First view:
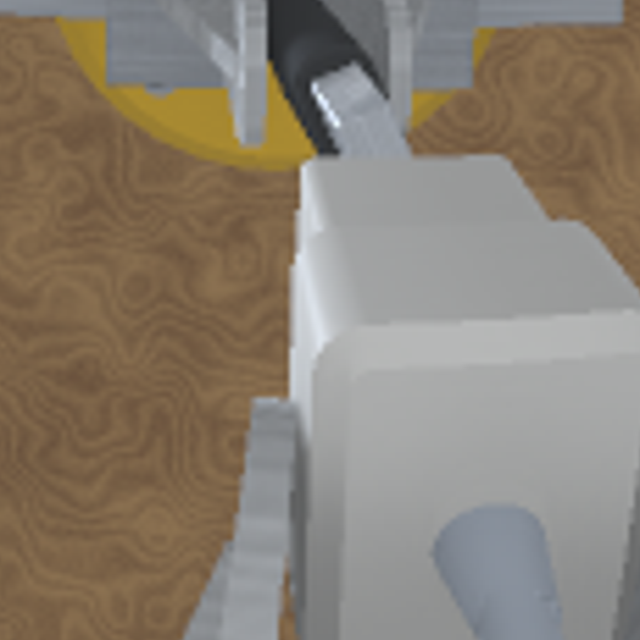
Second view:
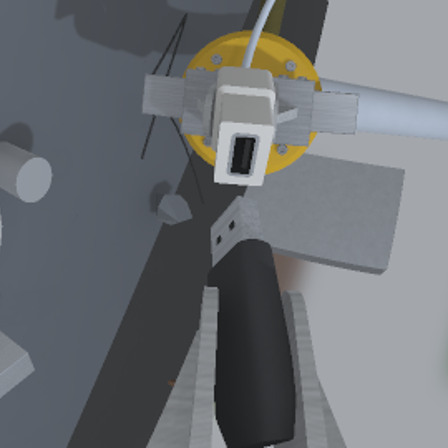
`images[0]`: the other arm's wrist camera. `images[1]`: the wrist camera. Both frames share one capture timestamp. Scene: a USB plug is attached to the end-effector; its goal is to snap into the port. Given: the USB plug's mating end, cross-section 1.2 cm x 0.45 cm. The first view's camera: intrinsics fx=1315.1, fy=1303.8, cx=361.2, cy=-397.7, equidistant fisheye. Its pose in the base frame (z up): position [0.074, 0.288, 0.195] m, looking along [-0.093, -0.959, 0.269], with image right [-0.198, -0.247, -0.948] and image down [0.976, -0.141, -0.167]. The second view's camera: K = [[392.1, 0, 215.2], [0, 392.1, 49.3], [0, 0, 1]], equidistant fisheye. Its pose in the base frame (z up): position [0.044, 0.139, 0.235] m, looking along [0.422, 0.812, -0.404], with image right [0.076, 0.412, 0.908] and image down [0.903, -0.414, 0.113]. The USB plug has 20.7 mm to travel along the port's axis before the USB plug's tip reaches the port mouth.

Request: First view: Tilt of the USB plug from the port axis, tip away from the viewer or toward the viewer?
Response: Away

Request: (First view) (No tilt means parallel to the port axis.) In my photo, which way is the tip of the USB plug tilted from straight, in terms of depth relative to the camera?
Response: Away from the camera

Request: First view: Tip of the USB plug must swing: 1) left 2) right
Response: 1

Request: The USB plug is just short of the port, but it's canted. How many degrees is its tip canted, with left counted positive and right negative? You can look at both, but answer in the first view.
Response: -5°

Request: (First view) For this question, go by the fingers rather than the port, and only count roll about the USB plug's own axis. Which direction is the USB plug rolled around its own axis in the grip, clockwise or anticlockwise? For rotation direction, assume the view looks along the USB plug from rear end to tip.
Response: Clockwise

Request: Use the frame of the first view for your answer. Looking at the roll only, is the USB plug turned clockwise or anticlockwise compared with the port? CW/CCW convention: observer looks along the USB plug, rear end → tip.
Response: Clockwise
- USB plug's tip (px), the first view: (391, 177)
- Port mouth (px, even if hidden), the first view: (399, 302)
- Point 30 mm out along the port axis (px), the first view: (347, 149)
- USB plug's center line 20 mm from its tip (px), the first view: (338, 102)
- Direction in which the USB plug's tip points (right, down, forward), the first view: [0.22, -0.07, -0.97]
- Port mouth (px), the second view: (242, 156)
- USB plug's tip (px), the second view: (232, 214)
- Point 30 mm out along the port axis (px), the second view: (243, 253)
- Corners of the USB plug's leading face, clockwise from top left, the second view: (237, 194), (256, 200), (227, 232), (209, 227)
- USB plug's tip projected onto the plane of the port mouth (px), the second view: (233, 152)
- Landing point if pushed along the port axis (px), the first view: (438, 288)
